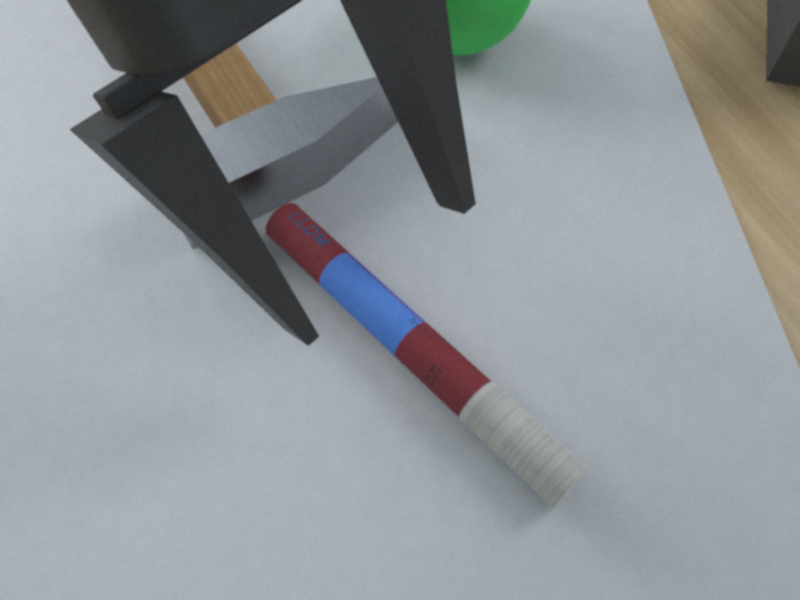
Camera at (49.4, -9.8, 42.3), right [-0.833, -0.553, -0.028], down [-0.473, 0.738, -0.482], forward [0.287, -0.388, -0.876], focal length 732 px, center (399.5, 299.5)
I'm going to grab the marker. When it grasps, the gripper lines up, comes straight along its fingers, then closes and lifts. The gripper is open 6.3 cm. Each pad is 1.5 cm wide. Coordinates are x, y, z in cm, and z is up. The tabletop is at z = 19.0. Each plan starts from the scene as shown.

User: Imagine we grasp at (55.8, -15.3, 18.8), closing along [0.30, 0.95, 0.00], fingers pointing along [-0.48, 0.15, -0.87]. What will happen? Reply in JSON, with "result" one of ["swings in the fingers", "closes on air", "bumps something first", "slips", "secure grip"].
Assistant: {"result": "bumps something first"}

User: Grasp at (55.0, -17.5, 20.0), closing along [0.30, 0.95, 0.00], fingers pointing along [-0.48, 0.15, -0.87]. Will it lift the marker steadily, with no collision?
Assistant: Yes.

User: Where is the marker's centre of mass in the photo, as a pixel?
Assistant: (412, 341)

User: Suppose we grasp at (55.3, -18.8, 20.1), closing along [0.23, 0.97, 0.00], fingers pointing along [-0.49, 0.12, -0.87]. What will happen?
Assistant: It's held firmly, and lifts cleanly.

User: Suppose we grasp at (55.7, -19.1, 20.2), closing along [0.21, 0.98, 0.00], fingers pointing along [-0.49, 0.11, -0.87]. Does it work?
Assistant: Yes
